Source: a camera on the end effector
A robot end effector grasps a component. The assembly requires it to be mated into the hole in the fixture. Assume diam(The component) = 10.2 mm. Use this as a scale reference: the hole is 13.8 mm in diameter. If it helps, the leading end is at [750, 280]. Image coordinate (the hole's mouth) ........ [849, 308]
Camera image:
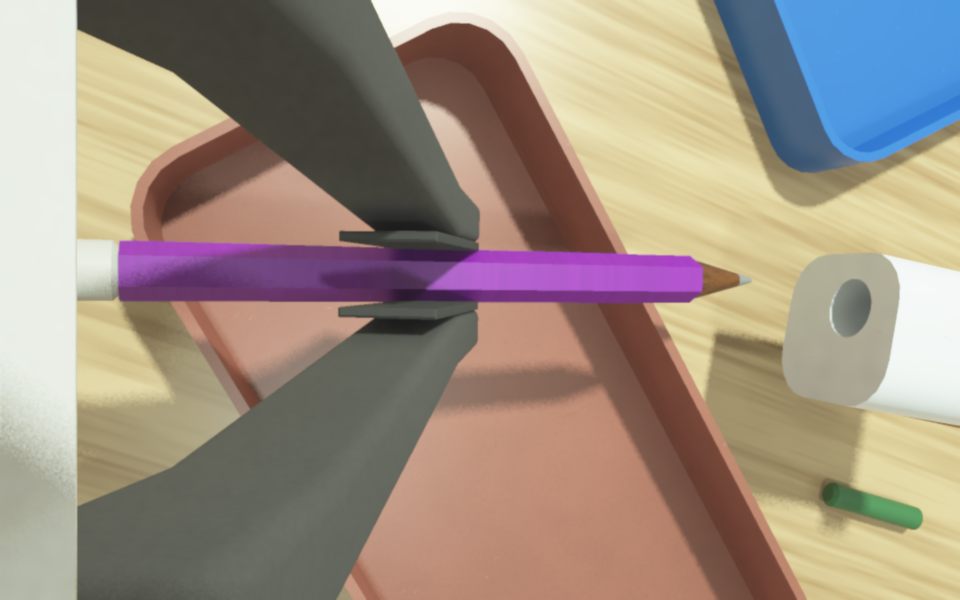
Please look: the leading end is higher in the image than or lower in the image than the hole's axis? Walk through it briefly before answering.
Leading end at [750, 280], hole at [849, 308]
Gap along the axis ≈ 27.6 mm
Pushed straight in, it lands at [855, 302]
Its miss has a component of 6.8 px up in the image
Scale that way ≈ 4.36 px/mm
Offset = 6.8 / 4.36 = 1.6 mm
So: higher
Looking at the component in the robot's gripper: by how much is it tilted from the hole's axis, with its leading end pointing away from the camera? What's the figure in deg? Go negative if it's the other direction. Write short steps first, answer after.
If it were straight, the component would be seen about 59° from end-on
It's seen about 51° from end-on
Its rear end leans 59 - 51 = 8° towards the camera, so its leading end points away from the camera
So: 8
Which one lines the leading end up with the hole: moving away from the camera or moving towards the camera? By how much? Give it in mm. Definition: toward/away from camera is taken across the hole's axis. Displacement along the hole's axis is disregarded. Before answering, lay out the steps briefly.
Leading end at [750, 280], hole at [849, 308]
Gap along the axis ≈ 27.6 mm
Pushed straight in, it lands at [855, 302]
Its miss has a component of 4.1 px towards the camera
Scale that way ≈ 2.9 px/mm
Offset = 4.1 / 2.9 = 1.4 mm
So: 1.4 mm away
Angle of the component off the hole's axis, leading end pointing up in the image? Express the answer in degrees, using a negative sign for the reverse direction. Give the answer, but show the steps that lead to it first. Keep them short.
Leading end at [750, 280]
50 mm back along its center line: [545, 277]
If it were straight, that would be at [539, 236]
The difference has a component of 38.3 px down in the image
At about 4.92 px/mm, that's 38.3 / 4.92 = 7.8 mm
Its rear end leans asin(7.8 / 50) = 9° that way, so its leading end points up in the image
So: 9
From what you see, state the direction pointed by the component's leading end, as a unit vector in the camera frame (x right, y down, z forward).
[0.94, 0.00, 0.35]
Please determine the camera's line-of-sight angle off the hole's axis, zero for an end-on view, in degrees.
52
